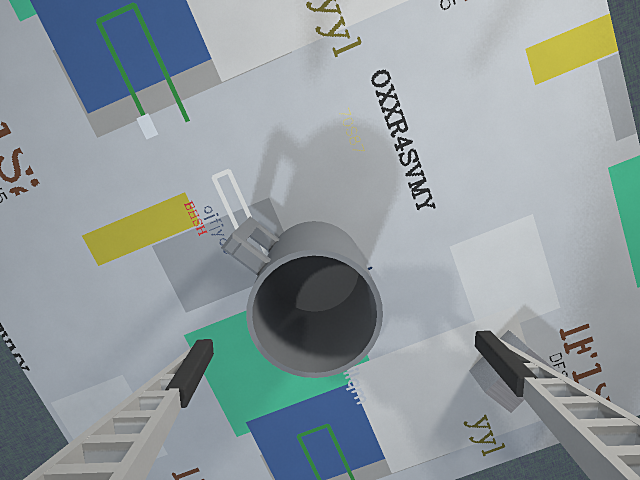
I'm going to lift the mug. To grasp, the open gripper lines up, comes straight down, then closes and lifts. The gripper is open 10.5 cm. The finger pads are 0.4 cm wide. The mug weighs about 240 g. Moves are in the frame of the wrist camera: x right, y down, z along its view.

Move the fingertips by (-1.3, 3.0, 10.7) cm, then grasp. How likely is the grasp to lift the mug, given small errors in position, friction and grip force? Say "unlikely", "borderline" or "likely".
unlikely

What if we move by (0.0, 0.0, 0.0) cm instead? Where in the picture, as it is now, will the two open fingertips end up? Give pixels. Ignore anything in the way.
(213, 347) and (474, 339)

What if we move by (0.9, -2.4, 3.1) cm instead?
(250, 279) and (468, 273)

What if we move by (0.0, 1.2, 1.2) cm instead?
(221, 365) and (463, 358)

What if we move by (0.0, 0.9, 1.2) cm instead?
(221, 359) and (463, 352)
